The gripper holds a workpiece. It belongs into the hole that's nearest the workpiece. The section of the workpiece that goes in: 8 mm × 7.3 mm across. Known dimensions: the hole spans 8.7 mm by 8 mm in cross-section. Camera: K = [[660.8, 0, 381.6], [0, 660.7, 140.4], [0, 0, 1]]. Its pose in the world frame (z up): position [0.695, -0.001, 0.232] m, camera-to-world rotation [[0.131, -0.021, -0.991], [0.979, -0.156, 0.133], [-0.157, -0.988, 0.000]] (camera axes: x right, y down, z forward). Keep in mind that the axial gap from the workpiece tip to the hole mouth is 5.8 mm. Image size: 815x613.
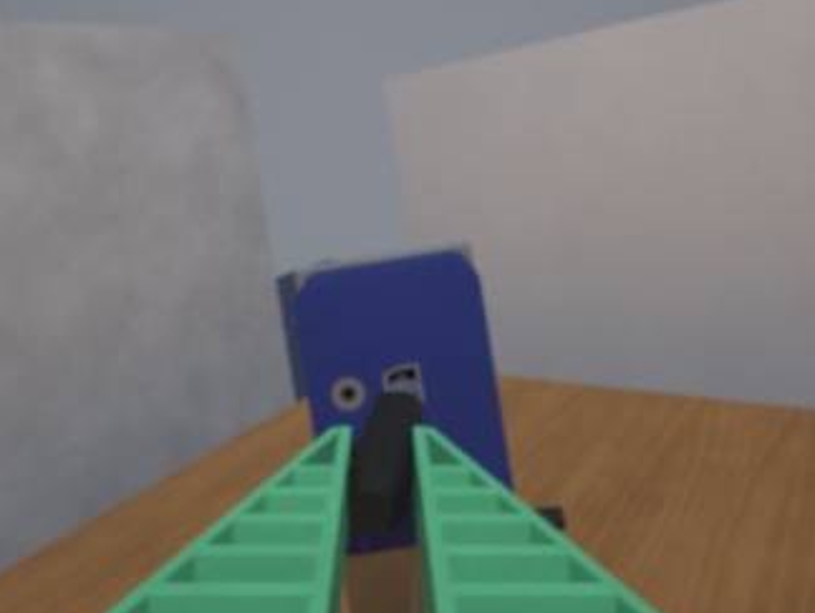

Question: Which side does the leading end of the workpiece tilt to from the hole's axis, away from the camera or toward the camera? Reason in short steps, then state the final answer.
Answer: Leading end at [404, 394]
50 mm back along its center line: [371, 512]
If it were straight, that would be at [414, 499]
The difference has a component of 11.8 px away from the camera
At about 5.46 px/mm, that's 11.8 / 5.46 = 2.2 mm
Its rear end leans asin(2.2 / 50) = 3° that way, so its leading end points toward the camera
Answer: toward
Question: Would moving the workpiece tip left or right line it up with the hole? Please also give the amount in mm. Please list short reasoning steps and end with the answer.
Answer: Leading end at [404, 394], hole at [403, 385]
Gap along the axis ≈ 5.8 mm
Pushed straight in, it lands at [404, 385]
Its miss has a component of 1.0 px right
Scale that way ≈ 3.75 px/mm
Offset = 1.0 / 3.75 = 0.3 mm
Answer: 0.3 mm left
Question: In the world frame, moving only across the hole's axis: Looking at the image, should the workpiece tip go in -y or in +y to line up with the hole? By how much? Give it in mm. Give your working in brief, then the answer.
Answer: Move right ≈ -0.3 mm, along [0.13, 0.99, -0.07]
Move away from the camera ≈ -0.1 mm, along [-0.01, -0.07, -1.00]
y: -0.3 × 0.99 + -0.1 × -0.07 = -0.3 mm
Answer: 0.3 mm -y
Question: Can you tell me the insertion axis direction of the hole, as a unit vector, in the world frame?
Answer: [-0.99, 0.13, 0.00]
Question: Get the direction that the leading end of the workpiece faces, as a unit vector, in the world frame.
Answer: [-0.96, 0.29, 0.03]
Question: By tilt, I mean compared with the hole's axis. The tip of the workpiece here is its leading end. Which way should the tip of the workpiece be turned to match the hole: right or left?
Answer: Left
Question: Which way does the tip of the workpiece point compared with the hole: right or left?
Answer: Right
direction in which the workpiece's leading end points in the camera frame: [0.16, -0.06, 0.99]
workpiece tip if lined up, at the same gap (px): [403, 393]
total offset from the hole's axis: 0.3 mm
